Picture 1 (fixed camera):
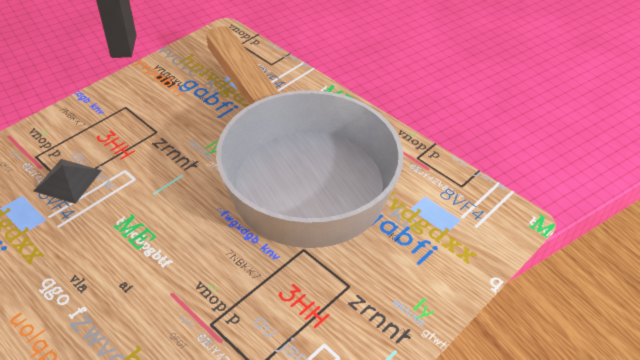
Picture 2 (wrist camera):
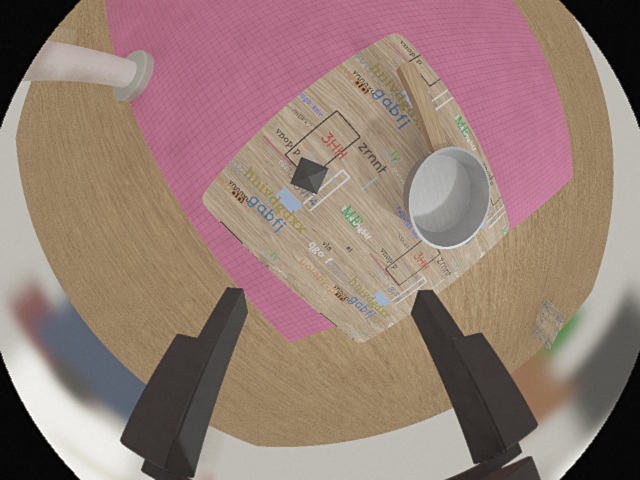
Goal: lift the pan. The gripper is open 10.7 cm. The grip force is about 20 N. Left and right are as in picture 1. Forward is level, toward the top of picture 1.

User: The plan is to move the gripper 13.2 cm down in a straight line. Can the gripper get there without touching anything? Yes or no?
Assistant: Yes
